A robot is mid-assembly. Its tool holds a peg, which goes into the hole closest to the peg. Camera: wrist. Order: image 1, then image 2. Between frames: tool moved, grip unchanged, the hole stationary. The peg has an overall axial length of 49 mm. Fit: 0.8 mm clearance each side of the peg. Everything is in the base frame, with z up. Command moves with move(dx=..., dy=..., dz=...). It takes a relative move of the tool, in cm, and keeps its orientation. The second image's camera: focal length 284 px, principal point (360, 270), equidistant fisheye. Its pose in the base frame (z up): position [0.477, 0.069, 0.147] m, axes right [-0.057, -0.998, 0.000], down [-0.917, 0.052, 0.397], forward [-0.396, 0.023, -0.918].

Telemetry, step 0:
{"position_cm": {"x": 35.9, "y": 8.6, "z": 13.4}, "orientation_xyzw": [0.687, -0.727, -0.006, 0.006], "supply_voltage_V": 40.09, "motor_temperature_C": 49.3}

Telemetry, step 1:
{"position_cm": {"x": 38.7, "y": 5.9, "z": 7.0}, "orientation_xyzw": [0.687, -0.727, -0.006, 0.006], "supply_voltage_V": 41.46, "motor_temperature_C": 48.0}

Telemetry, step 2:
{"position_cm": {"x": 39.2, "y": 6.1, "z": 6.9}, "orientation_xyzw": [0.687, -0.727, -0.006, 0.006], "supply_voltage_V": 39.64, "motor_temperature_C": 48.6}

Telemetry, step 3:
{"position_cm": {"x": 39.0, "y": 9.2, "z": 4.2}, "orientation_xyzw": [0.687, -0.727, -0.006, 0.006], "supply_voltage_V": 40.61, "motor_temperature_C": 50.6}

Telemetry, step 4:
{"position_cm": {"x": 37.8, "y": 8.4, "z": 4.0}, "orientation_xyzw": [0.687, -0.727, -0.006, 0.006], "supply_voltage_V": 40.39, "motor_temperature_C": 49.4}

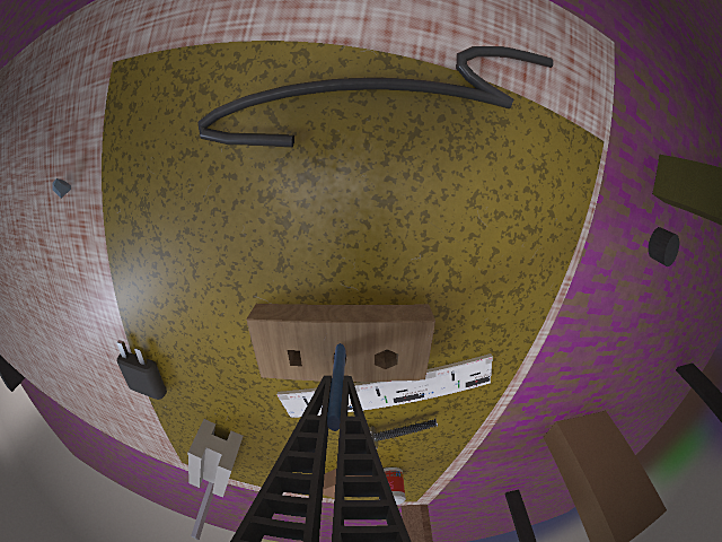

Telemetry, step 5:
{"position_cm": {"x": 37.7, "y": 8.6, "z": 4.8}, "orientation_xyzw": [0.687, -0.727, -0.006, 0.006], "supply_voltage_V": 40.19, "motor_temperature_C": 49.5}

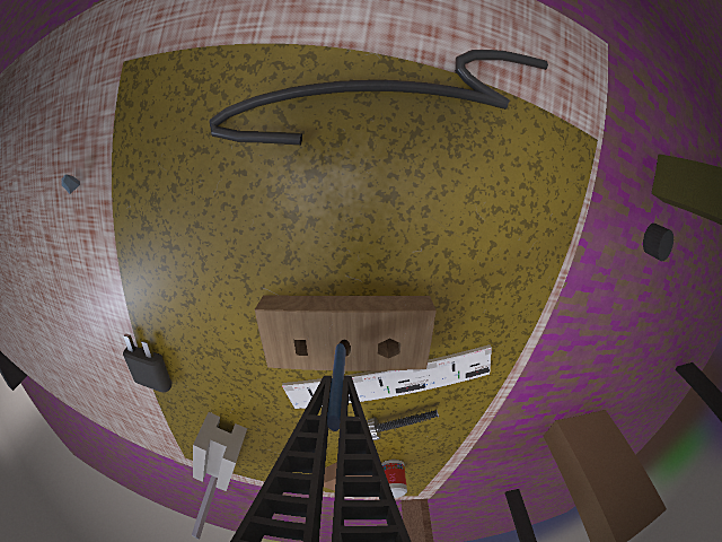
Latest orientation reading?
[0.687, -0.727, -0.006, 0.006]
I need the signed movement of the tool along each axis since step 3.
{"x": -1.3, "y": -0.6, "z": 0.6}
